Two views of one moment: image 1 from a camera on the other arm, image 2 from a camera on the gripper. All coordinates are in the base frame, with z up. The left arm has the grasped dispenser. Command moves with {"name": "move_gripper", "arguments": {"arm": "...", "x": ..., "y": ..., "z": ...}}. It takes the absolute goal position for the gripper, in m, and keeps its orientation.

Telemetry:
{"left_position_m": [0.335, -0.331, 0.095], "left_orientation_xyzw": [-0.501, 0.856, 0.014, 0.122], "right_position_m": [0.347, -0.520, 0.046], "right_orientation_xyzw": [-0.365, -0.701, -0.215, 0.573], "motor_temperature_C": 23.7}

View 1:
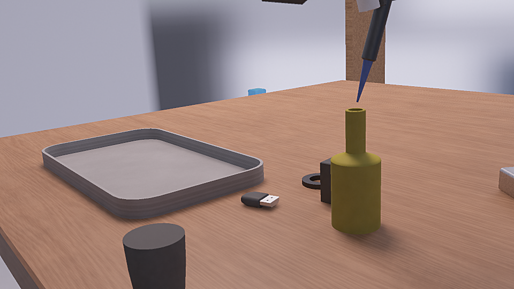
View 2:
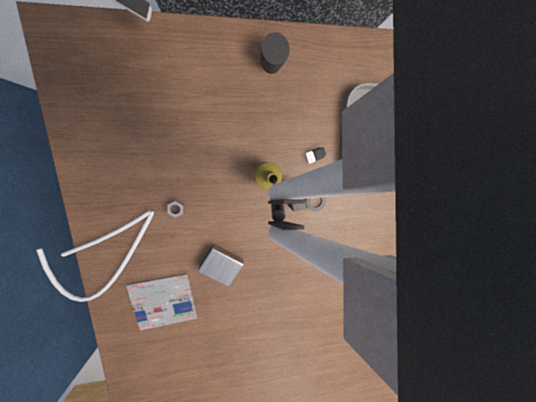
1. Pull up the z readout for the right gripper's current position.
0.046
